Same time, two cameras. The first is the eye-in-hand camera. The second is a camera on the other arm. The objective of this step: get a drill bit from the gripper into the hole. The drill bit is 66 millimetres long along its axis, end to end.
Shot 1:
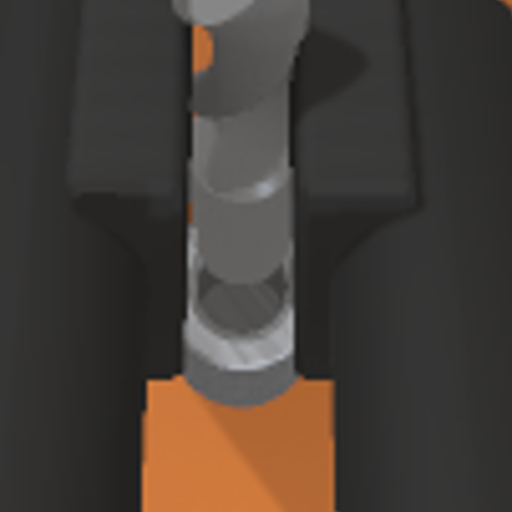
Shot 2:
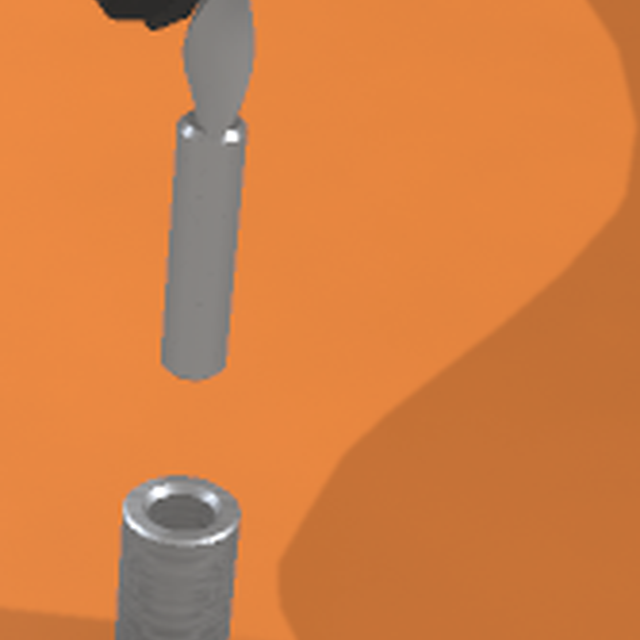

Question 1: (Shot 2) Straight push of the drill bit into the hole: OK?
Yes. It's lined up and straight, so slide it straight in.
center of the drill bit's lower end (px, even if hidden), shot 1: [242, 237]
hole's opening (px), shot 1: [242, 284]
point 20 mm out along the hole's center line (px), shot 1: [242, 235]
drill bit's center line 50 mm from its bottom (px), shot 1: [241, 56]
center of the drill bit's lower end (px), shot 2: [192, 366]
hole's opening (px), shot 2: [182, 507]
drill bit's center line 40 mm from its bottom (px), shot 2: [220, 26]
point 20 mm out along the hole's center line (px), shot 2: [193, 359]
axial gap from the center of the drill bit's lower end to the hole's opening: 19.1 mm
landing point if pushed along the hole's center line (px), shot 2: [181, 507]
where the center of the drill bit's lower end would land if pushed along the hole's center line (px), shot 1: [242, 285]
